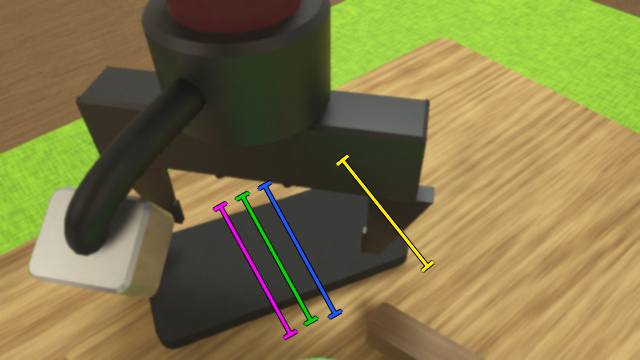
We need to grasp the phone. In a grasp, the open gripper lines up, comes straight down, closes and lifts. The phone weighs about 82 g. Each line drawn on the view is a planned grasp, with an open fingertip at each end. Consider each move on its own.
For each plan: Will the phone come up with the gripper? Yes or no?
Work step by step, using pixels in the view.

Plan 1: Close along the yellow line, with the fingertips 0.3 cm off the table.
Open fingertips: (342, 160) and (427, 266)
Way in: clear.
The fingers overlap it by 0.6 cm from their tips.
They only catch its edge, so the first finger pushes it aside.
Answer: No

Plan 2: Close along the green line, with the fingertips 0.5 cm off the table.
Open fingertips: (242, 196) and (310, 320)
Way in: clear.
The fingers overlap it by 0.4 cm from their tips.
Width at the pads: 7.3 cm
Once gripped, the pads press on it about 5° from head-on.
Weight: about 82 g
Center of mass: (274, 252), 0.4 cm horizontally from the middle of where it's gripped
The pads can hold that.
Answer: Yes

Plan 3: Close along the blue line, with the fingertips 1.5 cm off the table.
Open fingertips: (264, 185) and (335, 314)
Way in: clear.
Between the pads: nothing. They close 0.6 cm short of it.
Answer: No
